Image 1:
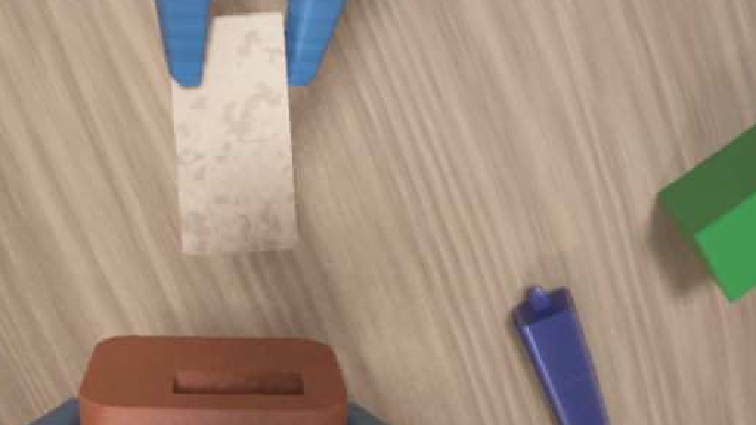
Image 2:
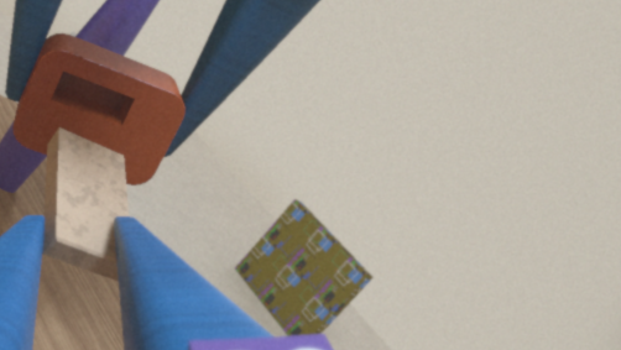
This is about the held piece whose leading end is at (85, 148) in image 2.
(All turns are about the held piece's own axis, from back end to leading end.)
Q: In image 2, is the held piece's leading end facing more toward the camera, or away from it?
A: Away
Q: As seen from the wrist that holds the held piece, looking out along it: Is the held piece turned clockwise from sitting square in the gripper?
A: Yes
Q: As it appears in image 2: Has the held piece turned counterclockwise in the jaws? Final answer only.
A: No
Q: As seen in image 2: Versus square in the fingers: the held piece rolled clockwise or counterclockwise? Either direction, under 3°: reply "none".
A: Clockwise
